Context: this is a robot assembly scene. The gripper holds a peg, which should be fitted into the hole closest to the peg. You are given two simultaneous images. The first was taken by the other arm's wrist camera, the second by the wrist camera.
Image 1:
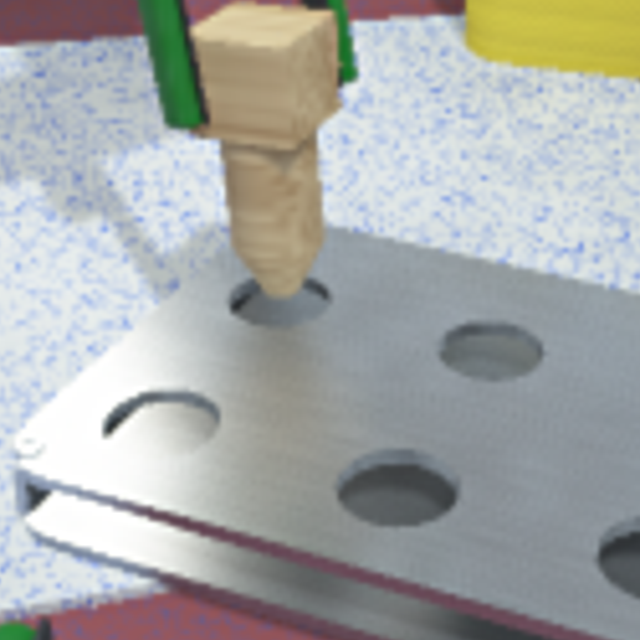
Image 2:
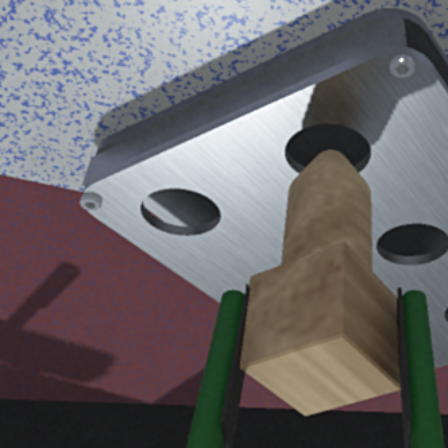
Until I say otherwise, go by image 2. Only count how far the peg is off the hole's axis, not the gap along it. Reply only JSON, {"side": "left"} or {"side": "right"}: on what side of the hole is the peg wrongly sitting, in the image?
{"side": "right"}
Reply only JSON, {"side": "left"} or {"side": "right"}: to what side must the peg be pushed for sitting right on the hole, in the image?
{"side": "left"}
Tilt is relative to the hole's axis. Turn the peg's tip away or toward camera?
toward
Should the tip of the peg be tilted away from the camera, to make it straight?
No
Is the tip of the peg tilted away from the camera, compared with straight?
Yes
